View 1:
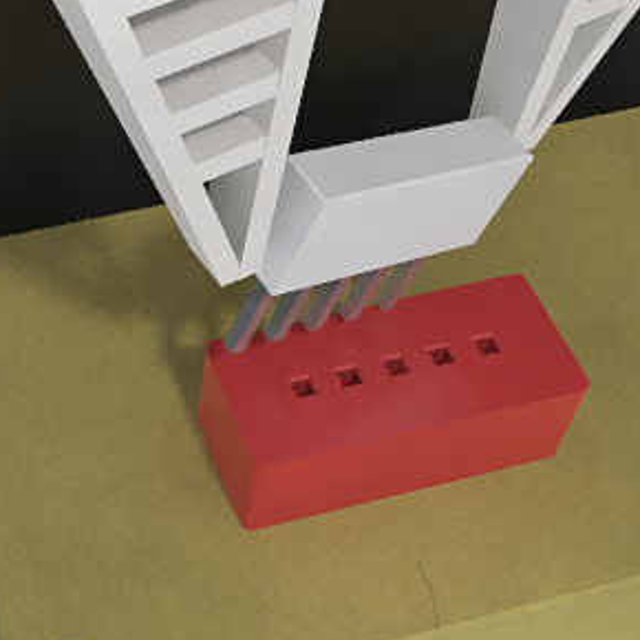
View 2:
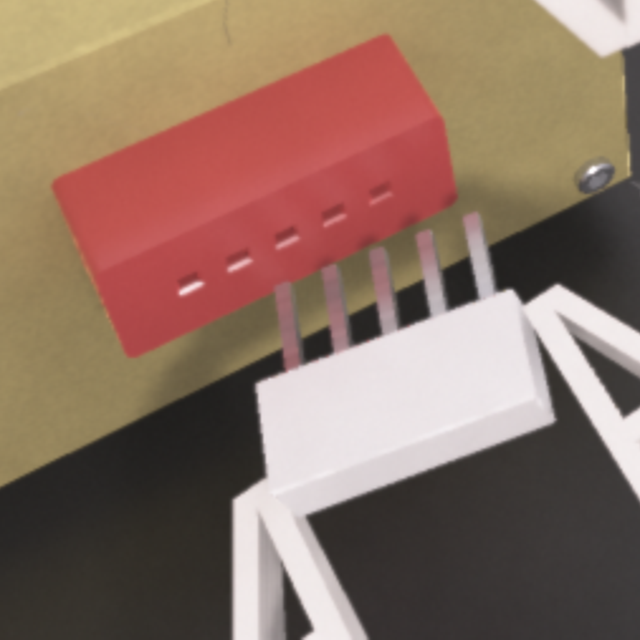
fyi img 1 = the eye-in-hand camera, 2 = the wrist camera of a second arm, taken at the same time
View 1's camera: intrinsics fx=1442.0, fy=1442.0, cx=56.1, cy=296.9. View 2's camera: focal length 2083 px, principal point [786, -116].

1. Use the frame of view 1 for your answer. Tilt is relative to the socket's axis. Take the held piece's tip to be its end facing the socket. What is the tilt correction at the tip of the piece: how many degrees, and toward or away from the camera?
9° away from the camera
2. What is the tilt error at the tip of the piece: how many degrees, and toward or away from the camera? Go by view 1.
9° toward the camera
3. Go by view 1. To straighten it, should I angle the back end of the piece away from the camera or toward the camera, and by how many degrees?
Toward the camera, 9 degrees
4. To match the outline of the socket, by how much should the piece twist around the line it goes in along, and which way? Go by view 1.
Clockwise, 14°.
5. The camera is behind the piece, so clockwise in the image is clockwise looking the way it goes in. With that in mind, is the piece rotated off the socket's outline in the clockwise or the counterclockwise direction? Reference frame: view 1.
It's rotated off in the counterclockwise direction.
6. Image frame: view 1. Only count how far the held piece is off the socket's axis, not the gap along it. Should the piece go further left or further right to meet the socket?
right
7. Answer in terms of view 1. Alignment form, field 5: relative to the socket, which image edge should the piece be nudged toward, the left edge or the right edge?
Right edge
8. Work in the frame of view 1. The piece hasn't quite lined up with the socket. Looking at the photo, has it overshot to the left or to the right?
It has overshot to the left.
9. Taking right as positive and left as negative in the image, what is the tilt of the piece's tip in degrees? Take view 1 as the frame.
-14°
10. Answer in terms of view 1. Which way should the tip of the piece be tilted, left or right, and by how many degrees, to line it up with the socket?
Right, 14 degrees
